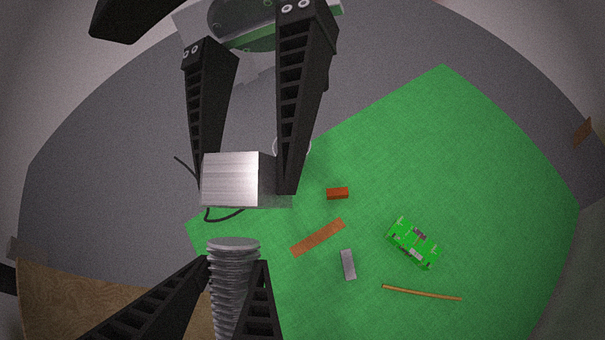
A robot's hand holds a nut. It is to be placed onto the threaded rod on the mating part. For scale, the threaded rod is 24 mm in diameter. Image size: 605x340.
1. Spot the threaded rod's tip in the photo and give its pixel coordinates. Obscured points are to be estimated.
(233, 240)
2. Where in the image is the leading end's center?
(242, 208)
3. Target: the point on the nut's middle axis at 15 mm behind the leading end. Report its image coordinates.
(243, 175)
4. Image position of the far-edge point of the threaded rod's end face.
(233, 236)
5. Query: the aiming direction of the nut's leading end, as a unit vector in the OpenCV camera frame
[0.01, 0.98, -0.19]
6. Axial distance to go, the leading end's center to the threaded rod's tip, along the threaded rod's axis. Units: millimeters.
14 mm
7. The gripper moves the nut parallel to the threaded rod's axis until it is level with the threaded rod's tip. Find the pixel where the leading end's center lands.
(243, 238)
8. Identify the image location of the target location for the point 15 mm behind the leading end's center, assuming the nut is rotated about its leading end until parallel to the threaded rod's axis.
(243, 174)
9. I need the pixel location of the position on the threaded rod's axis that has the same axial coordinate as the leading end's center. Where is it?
(233, 208)
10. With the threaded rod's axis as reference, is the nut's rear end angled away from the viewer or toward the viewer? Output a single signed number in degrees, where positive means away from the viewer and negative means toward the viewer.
3
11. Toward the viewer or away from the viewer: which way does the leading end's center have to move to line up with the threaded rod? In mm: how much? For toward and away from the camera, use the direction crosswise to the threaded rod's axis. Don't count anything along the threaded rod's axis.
Hard to tell from this view: somewhere between 10 mm toward and 0 mm. A closer look or another angle would help.
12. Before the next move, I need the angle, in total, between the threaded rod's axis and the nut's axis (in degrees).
3
